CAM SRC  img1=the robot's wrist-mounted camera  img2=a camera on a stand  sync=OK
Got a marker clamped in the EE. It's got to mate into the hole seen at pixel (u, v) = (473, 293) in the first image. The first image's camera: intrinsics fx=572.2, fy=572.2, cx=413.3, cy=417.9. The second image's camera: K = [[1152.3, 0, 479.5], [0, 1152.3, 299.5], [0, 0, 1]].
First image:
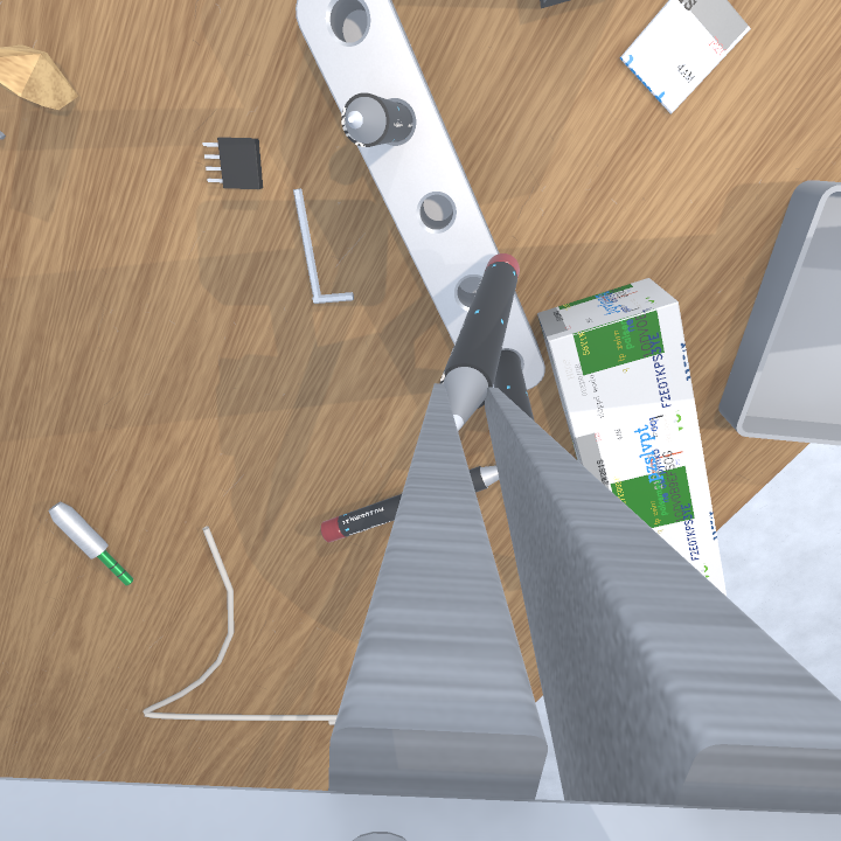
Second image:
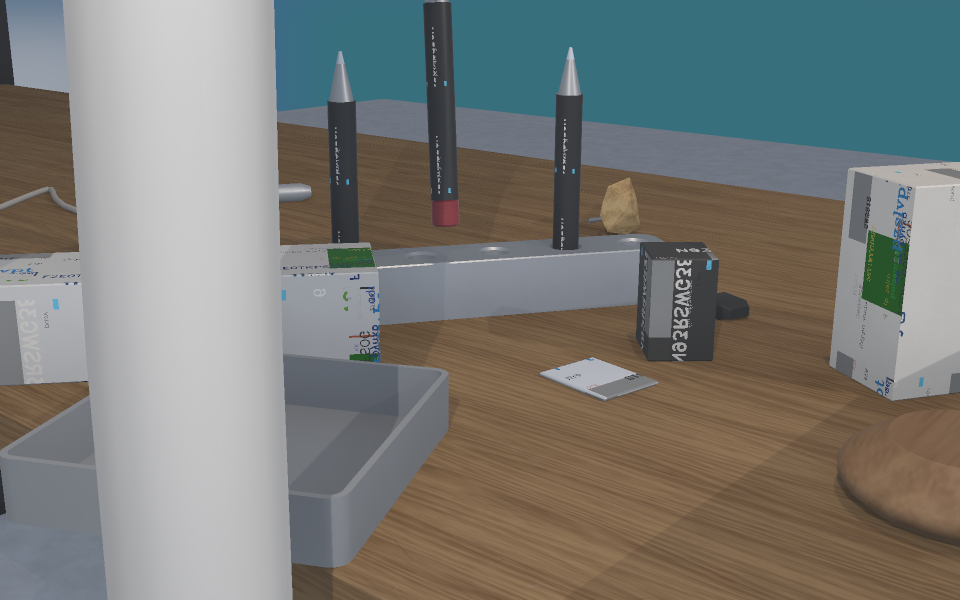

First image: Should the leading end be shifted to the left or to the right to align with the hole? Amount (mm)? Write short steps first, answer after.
Leading end at (503, 269), hole at (473, 293)
Gap along the axis ≈ 18.3 mm
Pushed straight in, it lands at (500, 260)
Its miss has a component of 25.4 px to the right
Scale that way ≈ 2.27 px/mm
Offset = 25.4 / 2.27 = 11.2 mm
Answer: 11.2 mm left

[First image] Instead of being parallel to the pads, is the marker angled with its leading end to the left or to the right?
right

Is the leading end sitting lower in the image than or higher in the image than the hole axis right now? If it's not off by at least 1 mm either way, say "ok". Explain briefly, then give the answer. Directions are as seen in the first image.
Leading end at (503, 269), hole at (473, 293)
Gap along the axis ≈ 18.3 mm
Pushed straight in, it lands at (500, 260)
Its miss has a component of 33.7 px toward the top of the picture
Scale that way ≈ 2.27 px/mm
Offset = 33.7 / 2.27 = 14.8 mm
Answer: higher

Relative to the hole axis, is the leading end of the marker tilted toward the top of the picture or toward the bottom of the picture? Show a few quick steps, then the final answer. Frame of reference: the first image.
Leading end at (503, 269)
50 mm back along its center line: (489, 311)
If it were straight, that would be at (512, 302)
The difference has a component of 10.0 px toward the bottom of the picture
At about 2.95 px/mm, that's 10.0 / 2.95 = 3.4 mm
Its back end leans asin(3.4 / 50) = 4° that way, so its leading end points toward the top of the picture
Answer: up
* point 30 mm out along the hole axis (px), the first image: (474, 312)
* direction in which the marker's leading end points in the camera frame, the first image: [0.22, -0.50, 0.84]
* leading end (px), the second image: (445, 226)
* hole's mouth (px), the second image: (421, 255)
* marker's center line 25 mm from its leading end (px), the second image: (443, 174)
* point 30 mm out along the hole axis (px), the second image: (421, 196)
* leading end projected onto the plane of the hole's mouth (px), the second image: (445, 262)

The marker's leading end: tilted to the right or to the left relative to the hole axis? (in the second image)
right

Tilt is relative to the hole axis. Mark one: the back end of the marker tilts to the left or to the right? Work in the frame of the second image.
left
